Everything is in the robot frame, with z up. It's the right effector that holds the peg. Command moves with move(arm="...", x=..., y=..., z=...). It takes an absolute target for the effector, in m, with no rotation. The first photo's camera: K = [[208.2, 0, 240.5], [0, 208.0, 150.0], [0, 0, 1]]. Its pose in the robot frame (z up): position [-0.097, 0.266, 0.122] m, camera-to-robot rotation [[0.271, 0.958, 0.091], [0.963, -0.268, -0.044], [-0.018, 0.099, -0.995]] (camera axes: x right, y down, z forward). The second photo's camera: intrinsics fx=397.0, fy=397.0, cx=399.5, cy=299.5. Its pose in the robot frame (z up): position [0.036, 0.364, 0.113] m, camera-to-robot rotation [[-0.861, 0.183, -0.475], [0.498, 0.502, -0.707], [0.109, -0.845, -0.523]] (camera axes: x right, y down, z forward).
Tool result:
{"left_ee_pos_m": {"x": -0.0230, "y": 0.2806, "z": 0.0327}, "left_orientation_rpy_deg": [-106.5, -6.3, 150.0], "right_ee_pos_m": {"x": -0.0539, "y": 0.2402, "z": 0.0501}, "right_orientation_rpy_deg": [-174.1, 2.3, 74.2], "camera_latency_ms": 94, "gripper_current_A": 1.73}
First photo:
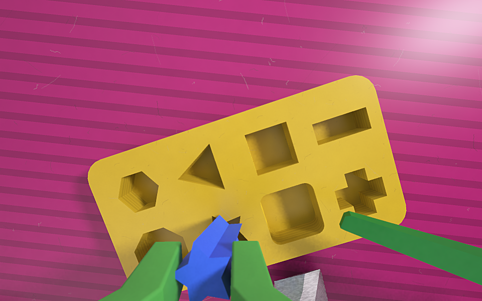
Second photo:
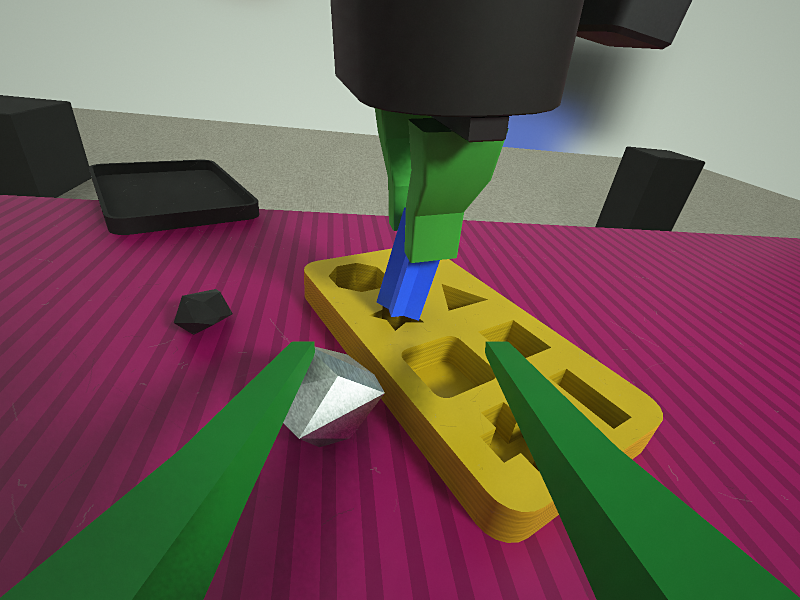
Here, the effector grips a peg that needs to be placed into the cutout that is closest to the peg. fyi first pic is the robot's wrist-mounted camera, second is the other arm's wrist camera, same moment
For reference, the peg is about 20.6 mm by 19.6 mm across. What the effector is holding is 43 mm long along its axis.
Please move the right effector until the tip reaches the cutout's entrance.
move(arm="right", x=-0.0529, y=0.2402, z=0.0476)
